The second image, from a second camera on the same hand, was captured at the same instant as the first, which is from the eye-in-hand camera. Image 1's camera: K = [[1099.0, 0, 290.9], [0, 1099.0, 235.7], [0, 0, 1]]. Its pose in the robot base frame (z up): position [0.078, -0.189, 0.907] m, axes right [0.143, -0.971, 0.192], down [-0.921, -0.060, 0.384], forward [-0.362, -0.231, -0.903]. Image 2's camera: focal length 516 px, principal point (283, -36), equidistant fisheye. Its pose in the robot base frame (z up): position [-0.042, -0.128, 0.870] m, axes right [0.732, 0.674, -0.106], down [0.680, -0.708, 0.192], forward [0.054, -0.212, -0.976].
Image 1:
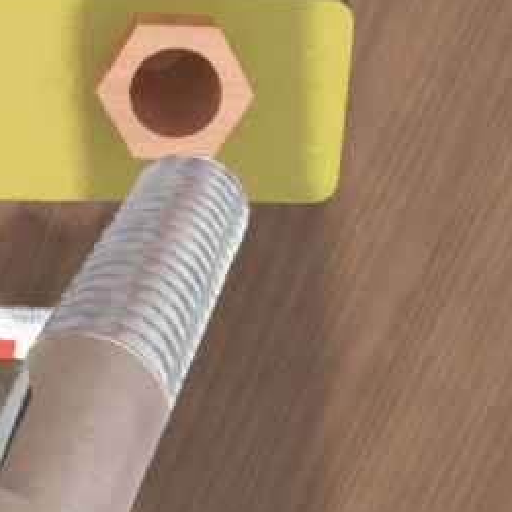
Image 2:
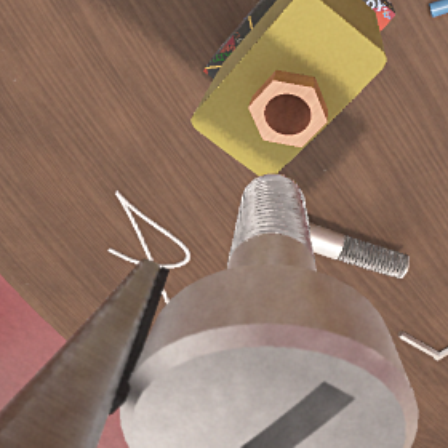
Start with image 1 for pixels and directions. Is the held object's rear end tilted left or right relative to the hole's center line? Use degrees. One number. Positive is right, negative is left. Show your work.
Leading end at (192, 203)
50 mm back along its center line: (99, 381)
If it were straight, that would be at (236, 347)
The difference has a component of 142.1 px left
At about 8.03 px/mm, that's 142.1 / 8.03 = 17.7 mm
Its rear end leans asin(17.7 / 50) = 21° that way, so its leading end points right
Final answer: -21
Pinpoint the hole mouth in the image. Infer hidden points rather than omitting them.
(176, 93)
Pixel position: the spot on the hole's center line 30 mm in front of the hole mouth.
(191, 134)
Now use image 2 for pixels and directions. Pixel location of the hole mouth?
(287, 114)
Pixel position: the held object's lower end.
(273, 201)
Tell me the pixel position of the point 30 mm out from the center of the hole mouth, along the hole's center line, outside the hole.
(280, 150)
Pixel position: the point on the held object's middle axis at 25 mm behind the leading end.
(272, 228)
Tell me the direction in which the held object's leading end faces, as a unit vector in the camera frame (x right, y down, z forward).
[-0.01, 0.15, 0.99]
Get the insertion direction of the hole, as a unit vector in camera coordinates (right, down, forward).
[0.11, -0.19, 0.98]
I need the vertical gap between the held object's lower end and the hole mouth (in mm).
66.7
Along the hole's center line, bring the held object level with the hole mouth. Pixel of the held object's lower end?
(292, 108)
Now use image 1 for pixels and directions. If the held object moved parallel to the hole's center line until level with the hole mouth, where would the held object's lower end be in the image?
(158, 95)
